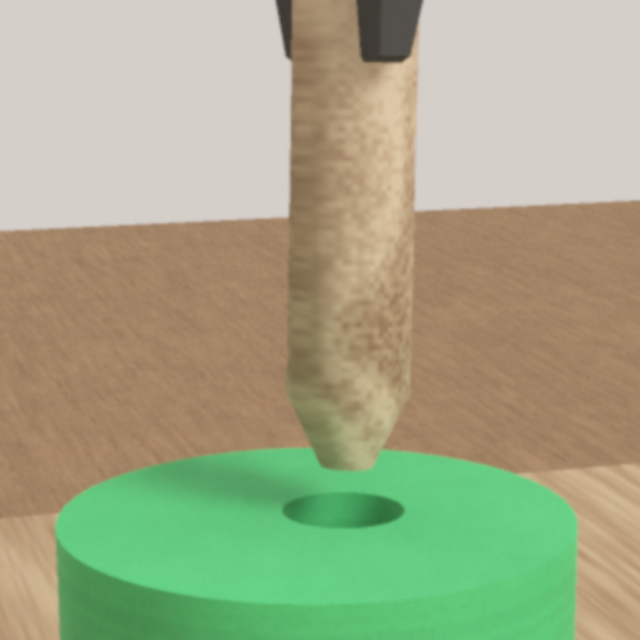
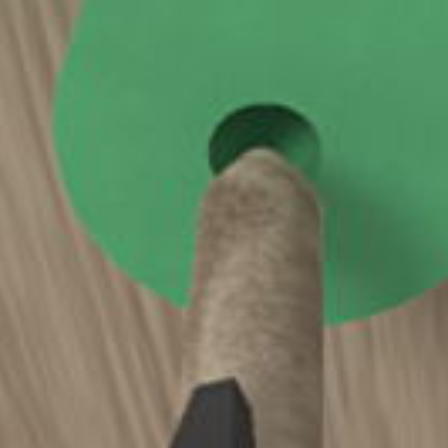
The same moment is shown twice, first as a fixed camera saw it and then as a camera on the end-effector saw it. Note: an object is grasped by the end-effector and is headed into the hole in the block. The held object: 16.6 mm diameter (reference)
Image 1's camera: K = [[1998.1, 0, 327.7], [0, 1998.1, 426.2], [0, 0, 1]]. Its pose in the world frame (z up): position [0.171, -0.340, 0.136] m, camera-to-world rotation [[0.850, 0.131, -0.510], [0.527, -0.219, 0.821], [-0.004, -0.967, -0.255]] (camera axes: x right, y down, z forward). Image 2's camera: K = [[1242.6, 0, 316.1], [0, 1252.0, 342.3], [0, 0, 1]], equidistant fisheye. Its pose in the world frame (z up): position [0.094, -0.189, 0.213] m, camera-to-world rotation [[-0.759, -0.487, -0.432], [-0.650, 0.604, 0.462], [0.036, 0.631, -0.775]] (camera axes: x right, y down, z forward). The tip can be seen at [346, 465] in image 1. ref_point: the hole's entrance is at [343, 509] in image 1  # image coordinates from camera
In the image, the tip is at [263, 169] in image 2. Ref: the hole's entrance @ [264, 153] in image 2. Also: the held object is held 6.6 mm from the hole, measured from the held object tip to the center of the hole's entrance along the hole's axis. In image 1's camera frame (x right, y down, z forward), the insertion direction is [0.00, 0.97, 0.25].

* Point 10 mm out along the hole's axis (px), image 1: [343, 439]
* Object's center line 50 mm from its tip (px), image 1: [354, 91]
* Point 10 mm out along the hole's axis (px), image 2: [265, 190]
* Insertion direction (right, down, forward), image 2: [-0.04, -0.63, 0.77]
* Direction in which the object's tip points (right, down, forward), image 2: [0.00, -0.70, 0.72]
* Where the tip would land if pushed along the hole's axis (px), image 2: [263, 145]
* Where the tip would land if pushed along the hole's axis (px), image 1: [346, 512]
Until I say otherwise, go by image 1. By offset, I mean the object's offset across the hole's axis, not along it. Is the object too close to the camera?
Yes.
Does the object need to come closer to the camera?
No.
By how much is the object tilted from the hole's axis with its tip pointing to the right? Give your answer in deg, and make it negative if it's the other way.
-1
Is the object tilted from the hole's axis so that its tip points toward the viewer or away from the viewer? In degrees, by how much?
Toward, 5 degrees
